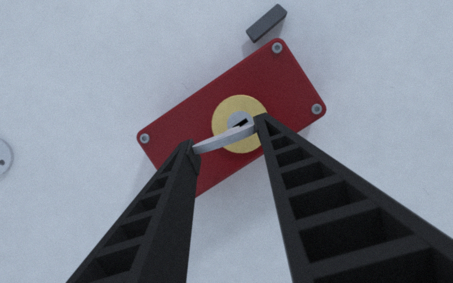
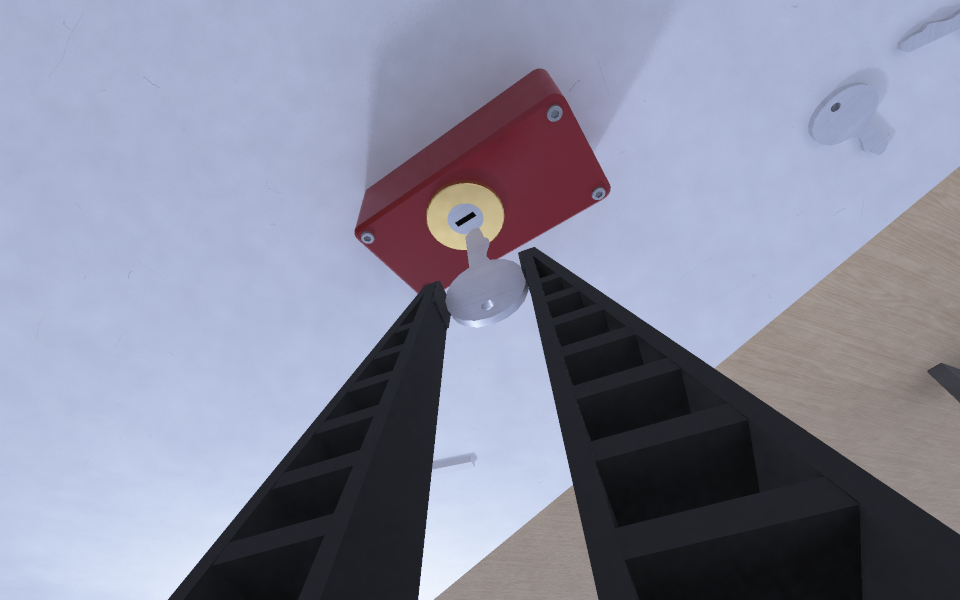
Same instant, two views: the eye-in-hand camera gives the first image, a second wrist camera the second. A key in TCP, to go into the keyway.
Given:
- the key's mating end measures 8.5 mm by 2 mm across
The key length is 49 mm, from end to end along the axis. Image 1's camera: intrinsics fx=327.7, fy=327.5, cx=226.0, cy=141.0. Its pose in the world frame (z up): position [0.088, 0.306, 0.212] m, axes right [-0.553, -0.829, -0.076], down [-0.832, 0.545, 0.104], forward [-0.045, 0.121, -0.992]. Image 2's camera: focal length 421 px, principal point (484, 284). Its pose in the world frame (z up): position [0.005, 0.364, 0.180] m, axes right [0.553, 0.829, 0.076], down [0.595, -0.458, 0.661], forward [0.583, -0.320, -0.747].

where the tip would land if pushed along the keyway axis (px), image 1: (233, 128)
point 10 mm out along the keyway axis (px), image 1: (239, 125)
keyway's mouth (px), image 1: (240, 124)
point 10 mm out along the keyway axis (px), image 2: (466, 233)

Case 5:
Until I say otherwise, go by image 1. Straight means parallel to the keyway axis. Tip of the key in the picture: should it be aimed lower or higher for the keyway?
lower

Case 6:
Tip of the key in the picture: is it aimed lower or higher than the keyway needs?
higher
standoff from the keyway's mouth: 11.6 mm
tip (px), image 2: (476, 230)

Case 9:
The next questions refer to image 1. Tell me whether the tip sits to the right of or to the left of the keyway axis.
left

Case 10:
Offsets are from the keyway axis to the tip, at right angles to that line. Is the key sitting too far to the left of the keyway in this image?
Yes
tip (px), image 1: (232, 129)
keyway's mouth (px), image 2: (465, 219)
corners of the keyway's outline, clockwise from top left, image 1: (232, 127), (246, 117), (248, 121), (234, 130)

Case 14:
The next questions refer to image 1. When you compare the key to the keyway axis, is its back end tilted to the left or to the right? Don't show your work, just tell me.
left

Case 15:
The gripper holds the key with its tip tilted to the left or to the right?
The tip is tilted to the right.
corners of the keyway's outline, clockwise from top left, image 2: (454, 222), (472, 211), (476, 215), (458, 226)

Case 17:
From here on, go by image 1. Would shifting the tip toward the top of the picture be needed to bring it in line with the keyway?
yes

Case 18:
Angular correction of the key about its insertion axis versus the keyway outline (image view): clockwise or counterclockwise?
counterclockwise

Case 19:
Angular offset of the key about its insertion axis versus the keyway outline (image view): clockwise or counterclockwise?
clockwise
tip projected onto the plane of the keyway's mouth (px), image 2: (474, 214)

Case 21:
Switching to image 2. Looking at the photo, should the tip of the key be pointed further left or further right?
It should be pointed further right.

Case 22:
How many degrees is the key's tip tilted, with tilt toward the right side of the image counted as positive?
-2°
